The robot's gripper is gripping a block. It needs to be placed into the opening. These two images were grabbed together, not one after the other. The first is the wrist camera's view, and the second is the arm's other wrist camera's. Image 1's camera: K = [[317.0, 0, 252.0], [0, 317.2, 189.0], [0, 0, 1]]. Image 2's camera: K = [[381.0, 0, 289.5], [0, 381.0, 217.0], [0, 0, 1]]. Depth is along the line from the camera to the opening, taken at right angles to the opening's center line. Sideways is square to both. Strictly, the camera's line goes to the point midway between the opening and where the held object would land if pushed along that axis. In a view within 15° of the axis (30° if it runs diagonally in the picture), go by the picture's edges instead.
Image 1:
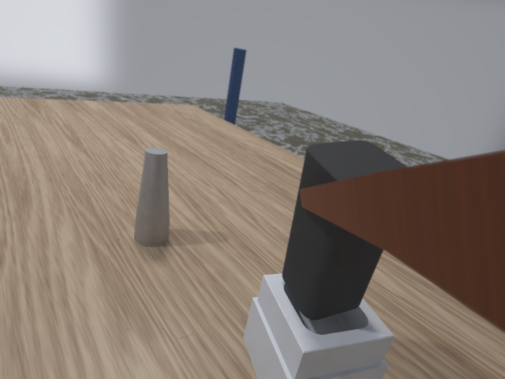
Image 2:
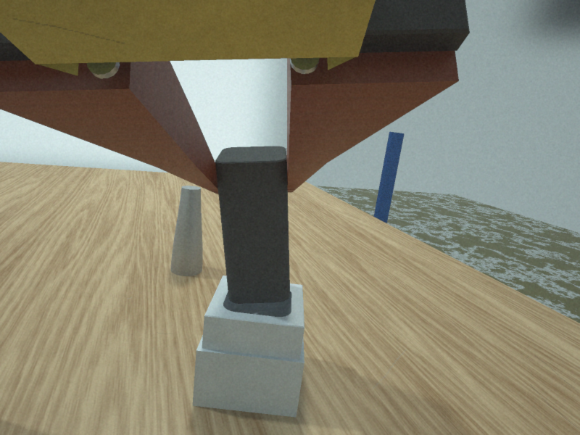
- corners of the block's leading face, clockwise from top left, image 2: [234, 272], [288, 271], [289, 302], [228, 304]
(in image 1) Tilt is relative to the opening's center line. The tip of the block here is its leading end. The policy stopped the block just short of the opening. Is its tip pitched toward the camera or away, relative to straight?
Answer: Its tip is pitched away from the camera.
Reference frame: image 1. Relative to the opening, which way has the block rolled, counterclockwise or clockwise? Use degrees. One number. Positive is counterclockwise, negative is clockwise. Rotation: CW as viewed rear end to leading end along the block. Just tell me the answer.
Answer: +3
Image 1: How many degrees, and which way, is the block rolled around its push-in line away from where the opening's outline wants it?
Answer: 3° counterclockwise.
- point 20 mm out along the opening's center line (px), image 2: [263, 260]
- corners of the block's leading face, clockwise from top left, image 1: [279, 271], [329, 259], [363, 305], [307, 322]
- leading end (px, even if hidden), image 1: [319, 287]
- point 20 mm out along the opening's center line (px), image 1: [336, 267]
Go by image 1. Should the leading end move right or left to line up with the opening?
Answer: right
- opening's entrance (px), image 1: [324, 302]
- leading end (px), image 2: [260, 286]
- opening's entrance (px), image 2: [259, 298]
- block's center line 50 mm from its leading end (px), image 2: [254, 191]
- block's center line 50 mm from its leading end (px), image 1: [346, 200]
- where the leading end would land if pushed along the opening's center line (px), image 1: [317, 293]
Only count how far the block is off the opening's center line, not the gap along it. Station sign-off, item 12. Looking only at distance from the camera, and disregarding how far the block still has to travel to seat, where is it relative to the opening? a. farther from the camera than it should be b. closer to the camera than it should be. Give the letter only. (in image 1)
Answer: a
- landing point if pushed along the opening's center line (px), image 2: [259, 293]
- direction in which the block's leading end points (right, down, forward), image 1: [-0.08, 0.83, 0.56]
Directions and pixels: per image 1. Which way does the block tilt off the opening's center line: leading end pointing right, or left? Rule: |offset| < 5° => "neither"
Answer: neither
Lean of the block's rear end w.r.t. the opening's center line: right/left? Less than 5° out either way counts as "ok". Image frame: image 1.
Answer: ok
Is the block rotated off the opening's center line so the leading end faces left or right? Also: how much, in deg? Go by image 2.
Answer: right, 8°
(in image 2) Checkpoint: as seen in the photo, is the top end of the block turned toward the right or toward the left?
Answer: left
